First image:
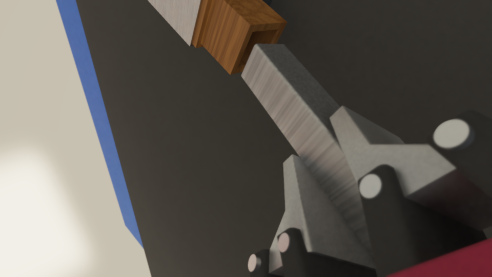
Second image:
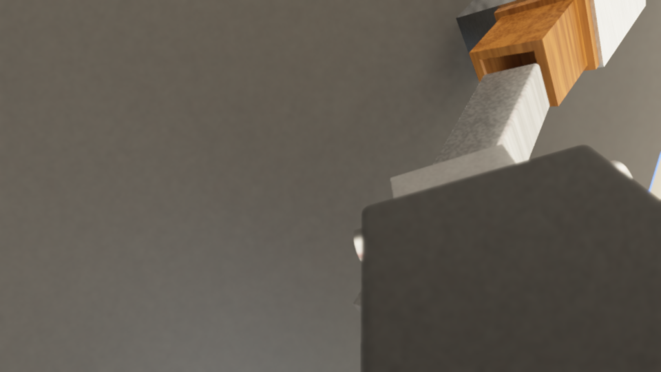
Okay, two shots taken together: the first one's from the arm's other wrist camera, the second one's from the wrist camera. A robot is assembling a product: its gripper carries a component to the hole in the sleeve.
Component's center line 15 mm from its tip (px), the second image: (499, 124)

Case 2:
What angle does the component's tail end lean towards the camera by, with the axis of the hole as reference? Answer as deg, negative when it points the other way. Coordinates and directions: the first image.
9
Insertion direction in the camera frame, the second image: [0.65, -0.70, 0.30]
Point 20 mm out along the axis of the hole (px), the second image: (478, 120)

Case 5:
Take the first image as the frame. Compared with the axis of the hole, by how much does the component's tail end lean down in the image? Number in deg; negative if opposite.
5
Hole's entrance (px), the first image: (258, 48)
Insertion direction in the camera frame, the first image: [-0.63, -0.72, 0.29]

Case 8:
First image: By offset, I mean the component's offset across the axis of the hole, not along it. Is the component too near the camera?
Yes

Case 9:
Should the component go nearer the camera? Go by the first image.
No
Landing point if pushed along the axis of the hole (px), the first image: (251, 49)
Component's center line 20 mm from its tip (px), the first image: (291, 97)
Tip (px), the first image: (262, 60)
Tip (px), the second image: (515, 91)
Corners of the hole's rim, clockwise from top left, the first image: (253, 32), (278, 30), (262, 61), (238, 67)
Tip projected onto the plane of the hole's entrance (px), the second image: (526, 77)

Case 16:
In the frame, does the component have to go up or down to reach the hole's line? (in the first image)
It has to go up in the frame.

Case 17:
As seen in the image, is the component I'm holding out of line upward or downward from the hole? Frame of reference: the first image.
downward
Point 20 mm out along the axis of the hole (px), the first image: (292, 81)
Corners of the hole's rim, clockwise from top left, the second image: (481, 60), (532, 52), (544, 97), (495, 100)

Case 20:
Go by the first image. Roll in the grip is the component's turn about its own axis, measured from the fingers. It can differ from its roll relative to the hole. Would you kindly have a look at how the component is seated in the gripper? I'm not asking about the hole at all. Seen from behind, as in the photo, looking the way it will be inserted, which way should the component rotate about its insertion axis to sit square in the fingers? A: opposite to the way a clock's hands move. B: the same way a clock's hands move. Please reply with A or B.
B
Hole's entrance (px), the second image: (512, 78)
